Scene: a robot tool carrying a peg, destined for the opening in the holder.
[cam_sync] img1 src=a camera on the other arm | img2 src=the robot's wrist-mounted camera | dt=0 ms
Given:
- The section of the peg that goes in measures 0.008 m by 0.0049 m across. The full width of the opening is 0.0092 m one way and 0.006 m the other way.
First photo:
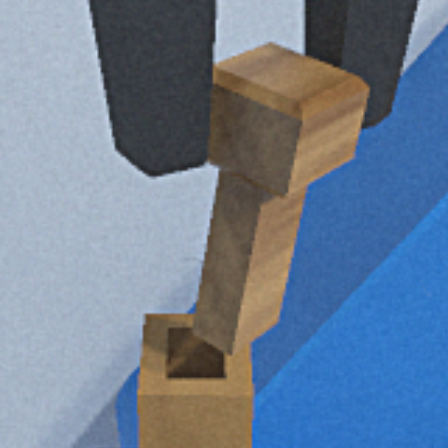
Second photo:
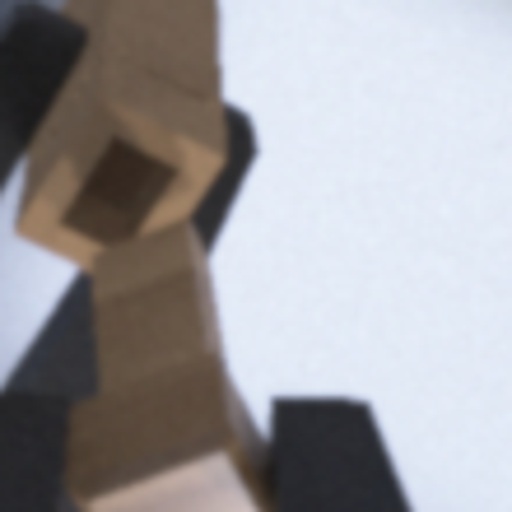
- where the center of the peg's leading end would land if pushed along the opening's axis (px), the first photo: [233, 361]
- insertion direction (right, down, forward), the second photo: [0.00, -0.38, 0.93]
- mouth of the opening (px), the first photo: [195, 352]
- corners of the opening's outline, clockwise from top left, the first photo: [167, 327], [224, 327], [226, 379], [164, 378]
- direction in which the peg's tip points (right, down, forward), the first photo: [-0.13, 0.86, 0.49]
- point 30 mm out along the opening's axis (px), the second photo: [101, 432]
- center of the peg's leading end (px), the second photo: [150, 257]
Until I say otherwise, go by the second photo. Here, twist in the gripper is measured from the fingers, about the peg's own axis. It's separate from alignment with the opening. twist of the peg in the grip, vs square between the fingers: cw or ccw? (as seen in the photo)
ccw
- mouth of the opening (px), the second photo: [118, 196]
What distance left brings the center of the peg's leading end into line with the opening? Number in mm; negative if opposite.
2.8
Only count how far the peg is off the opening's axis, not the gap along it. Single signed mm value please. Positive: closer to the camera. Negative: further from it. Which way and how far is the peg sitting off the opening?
-3.0
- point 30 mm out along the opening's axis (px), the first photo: [198, 75]
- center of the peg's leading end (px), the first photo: [234, 329]
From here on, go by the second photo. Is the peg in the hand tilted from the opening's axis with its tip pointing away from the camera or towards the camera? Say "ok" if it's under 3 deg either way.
towards
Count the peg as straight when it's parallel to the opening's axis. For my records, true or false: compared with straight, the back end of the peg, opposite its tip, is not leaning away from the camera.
False
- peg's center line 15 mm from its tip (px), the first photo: [260, 198]
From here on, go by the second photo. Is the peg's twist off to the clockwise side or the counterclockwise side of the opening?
clockwise
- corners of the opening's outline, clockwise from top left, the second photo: [113, 134], [180, 169], [122, 257], [56, 223]
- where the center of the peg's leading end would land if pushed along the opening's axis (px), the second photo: [151, 232]
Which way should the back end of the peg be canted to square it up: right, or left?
It should be canted left.
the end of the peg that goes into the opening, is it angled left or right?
left
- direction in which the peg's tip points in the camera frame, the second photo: [-0.09, -0.47, 0.88]
